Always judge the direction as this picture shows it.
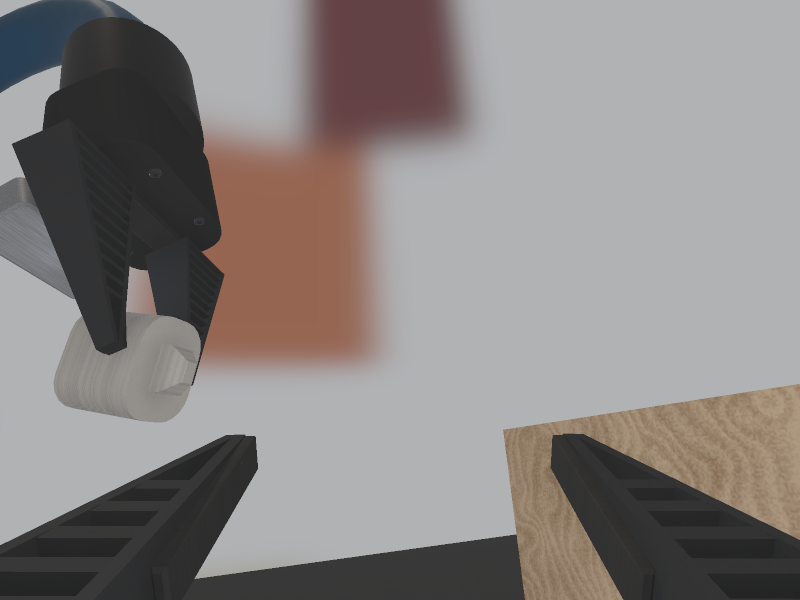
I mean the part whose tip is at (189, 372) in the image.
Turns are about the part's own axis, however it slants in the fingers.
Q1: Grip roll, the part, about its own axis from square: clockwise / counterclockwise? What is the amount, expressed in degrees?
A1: 11° counterclockwise
